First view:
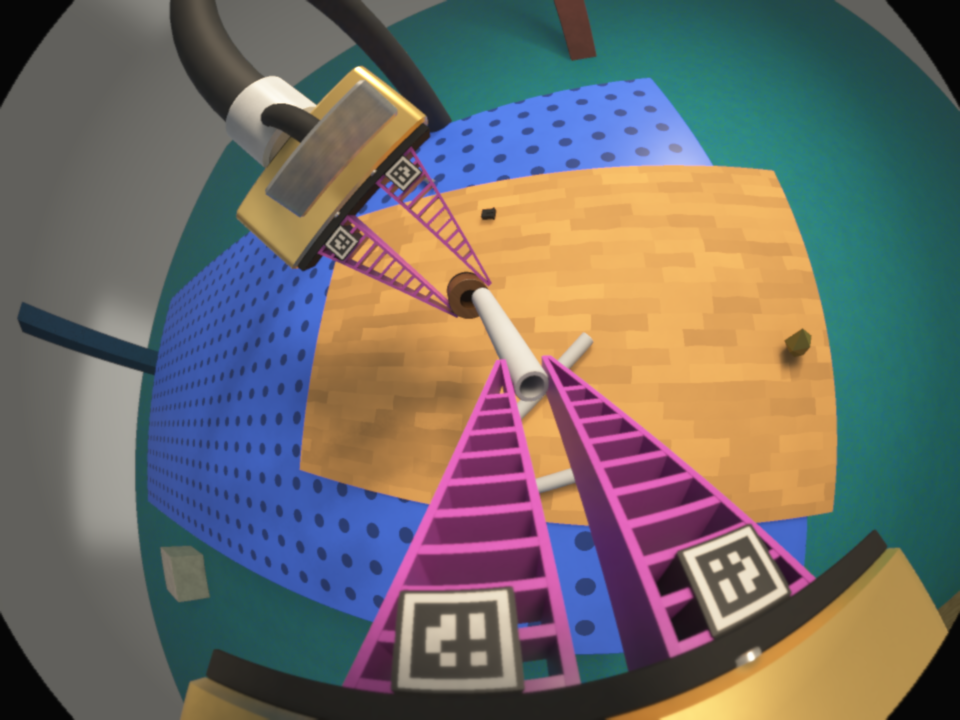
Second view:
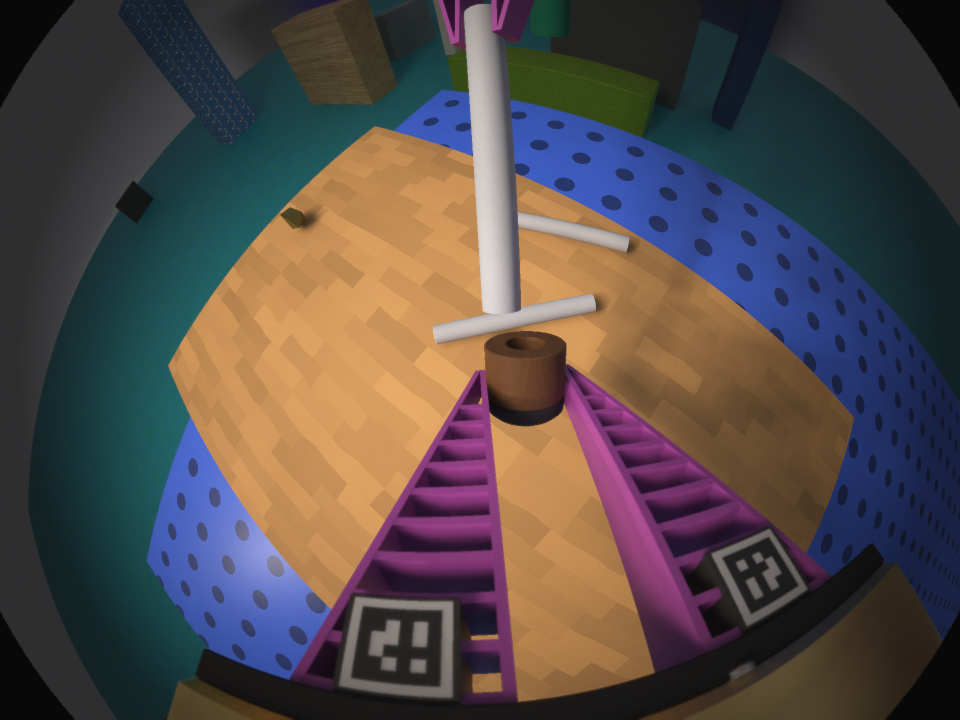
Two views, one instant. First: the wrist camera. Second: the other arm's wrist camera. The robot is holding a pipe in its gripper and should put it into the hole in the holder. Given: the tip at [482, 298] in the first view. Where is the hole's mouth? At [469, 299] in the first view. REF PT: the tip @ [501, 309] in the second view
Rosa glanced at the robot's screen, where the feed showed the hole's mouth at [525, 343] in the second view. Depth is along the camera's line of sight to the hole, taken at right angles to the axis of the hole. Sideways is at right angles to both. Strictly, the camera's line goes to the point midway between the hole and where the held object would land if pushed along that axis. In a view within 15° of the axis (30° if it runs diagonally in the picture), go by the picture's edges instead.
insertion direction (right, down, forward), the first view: [-0.15, -0.45, 0.88]
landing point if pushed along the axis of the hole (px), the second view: [503, 342]
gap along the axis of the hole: 11.1 mm
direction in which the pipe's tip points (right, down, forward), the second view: [0.06, 0.93, 0.37]
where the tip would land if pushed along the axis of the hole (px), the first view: [479, 293]
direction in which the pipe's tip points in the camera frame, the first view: [-0.15, -0.45, 0.88]

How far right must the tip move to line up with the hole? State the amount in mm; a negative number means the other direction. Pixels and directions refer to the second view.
7.1

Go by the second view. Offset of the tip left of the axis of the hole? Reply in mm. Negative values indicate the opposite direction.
7.1
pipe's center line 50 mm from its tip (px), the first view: [499, 328]
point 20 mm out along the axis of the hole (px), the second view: [524, 280]
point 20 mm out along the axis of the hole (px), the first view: [474, 309]

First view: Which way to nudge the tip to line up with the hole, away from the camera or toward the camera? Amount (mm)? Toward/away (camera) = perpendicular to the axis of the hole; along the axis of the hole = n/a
away, 0.9 mm

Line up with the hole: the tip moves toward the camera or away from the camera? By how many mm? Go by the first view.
away, 0.9 mm
